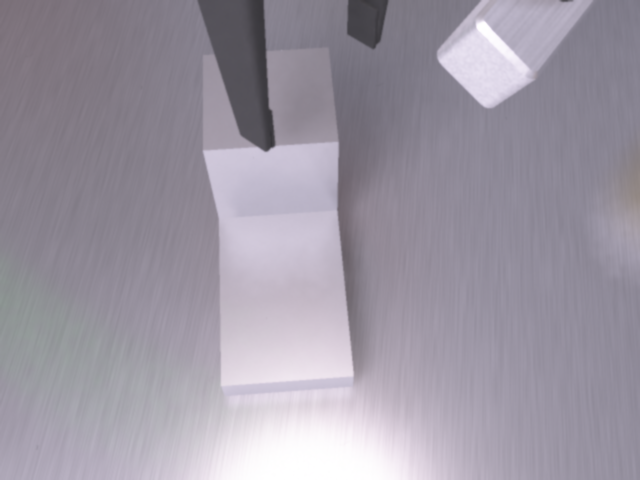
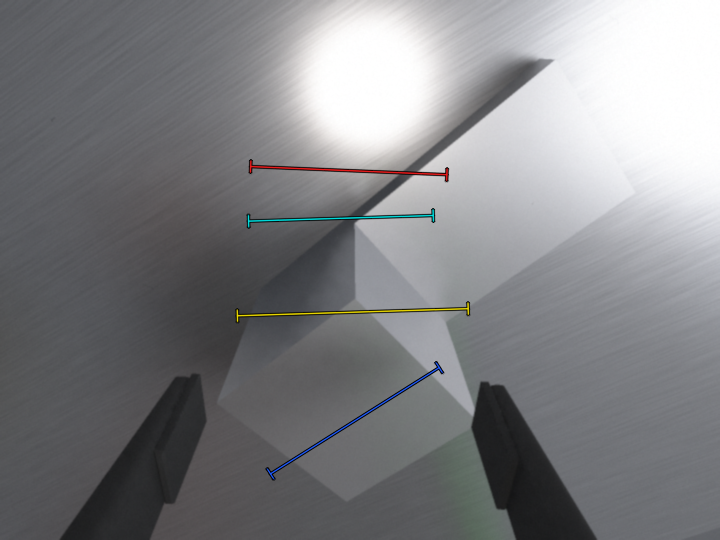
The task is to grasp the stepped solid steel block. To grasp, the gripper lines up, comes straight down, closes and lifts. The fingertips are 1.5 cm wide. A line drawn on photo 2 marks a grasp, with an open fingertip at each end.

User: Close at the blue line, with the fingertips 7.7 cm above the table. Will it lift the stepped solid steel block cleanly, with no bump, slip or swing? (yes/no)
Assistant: no
